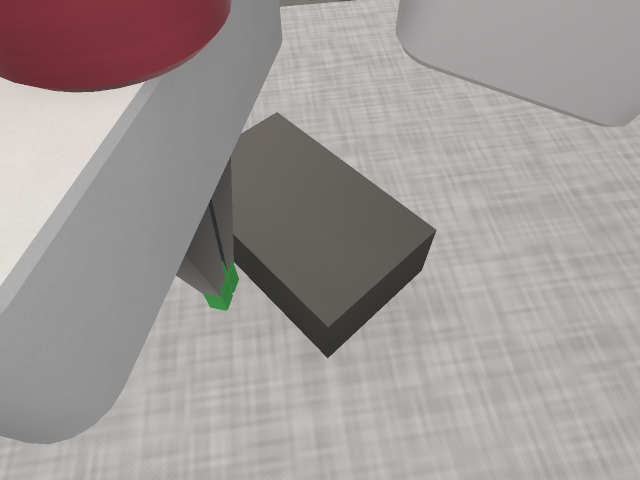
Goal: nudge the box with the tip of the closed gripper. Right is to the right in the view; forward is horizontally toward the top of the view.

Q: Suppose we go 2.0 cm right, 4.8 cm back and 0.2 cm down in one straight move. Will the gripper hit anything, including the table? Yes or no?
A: No
